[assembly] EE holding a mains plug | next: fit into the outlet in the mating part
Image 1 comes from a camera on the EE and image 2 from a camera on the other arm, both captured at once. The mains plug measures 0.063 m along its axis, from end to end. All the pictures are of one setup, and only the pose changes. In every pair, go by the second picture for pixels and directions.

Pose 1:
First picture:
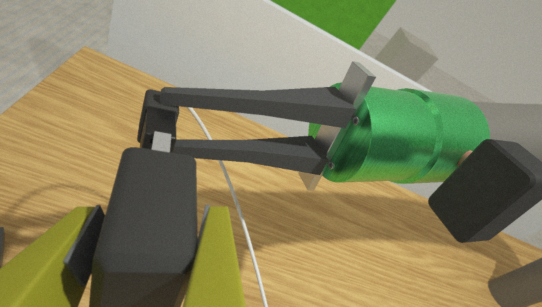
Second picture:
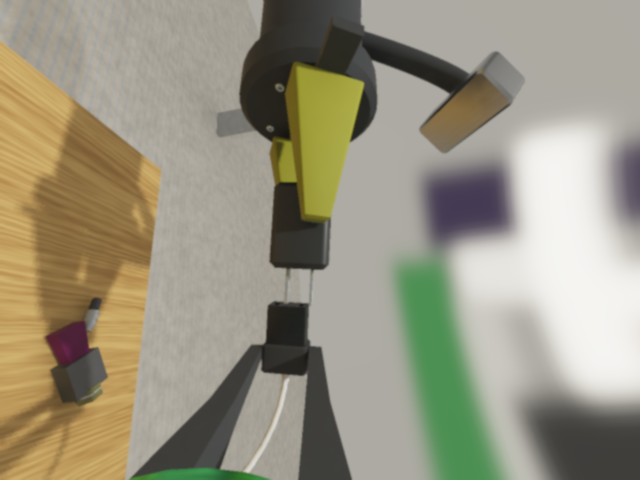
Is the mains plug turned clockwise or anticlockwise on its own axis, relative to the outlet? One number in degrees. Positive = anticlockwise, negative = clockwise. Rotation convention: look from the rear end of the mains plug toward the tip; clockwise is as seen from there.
+2
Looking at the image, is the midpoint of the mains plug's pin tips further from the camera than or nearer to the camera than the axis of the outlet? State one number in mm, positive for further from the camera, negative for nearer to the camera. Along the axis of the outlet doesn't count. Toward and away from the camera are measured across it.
-1.4
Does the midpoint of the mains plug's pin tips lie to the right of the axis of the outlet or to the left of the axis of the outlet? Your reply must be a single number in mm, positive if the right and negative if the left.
+4.9
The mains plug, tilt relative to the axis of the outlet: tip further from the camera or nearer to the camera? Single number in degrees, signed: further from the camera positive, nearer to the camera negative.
-3
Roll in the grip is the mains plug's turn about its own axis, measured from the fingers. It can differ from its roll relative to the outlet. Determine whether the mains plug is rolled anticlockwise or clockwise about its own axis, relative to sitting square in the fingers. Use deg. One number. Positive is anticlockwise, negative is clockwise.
-21
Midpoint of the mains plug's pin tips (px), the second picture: (298, 304)
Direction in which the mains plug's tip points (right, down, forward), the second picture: [-0.05, 0.99, -0.09]

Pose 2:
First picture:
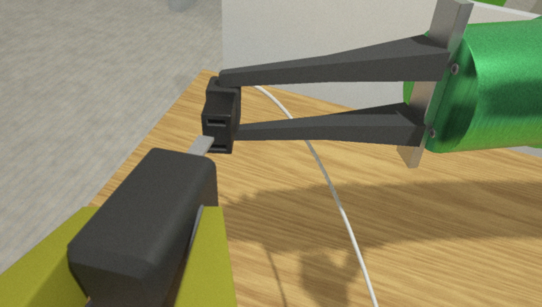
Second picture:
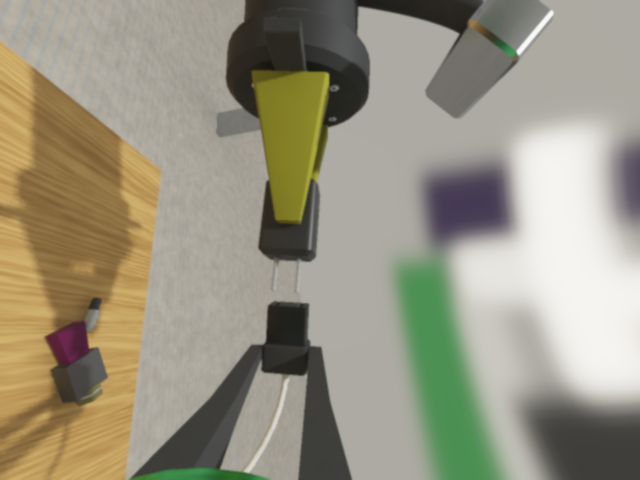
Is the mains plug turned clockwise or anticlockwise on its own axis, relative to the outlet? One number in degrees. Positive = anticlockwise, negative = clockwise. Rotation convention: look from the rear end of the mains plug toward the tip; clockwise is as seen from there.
0
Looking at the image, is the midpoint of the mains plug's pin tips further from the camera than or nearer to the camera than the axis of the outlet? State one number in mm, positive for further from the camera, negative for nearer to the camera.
+3.7
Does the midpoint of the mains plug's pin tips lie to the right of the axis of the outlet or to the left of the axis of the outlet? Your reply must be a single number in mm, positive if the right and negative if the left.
-2.6
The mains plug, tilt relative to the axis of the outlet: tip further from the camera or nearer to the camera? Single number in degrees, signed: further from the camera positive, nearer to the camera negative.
-12
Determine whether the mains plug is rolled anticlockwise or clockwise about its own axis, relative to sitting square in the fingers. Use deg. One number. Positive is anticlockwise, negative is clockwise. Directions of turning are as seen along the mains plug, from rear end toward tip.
-4
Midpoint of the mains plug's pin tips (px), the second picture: (284, 291)
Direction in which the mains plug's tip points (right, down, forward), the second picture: [-0.06, 0.97, -0.25]

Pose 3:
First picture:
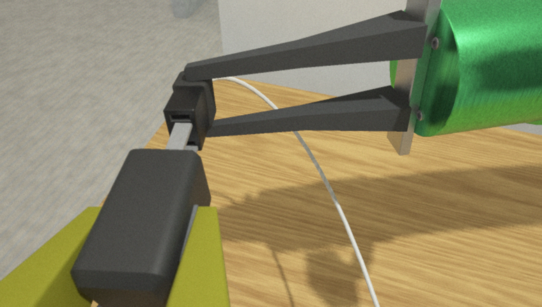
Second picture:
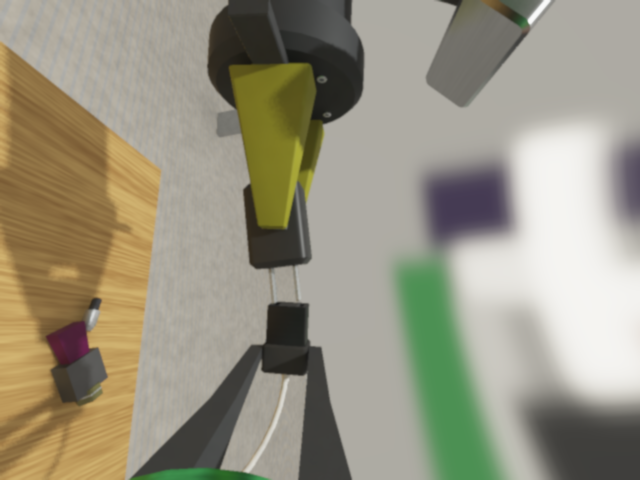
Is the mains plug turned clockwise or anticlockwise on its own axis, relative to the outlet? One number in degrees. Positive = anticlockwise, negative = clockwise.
-1
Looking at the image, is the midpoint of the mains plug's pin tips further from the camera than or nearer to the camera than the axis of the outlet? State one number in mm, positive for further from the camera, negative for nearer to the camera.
-1.6
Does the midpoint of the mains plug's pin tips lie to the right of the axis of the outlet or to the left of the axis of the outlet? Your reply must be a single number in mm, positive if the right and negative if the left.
-1.3
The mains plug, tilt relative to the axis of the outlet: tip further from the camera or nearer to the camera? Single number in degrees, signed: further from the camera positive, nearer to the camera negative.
-5
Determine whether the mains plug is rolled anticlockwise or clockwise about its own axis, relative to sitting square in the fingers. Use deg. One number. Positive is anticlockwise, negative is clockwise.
0
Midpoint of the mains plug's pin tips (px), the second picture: (286, 301)
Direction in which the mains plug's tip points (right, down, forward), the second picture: [0.12, 0.99, -0.11]
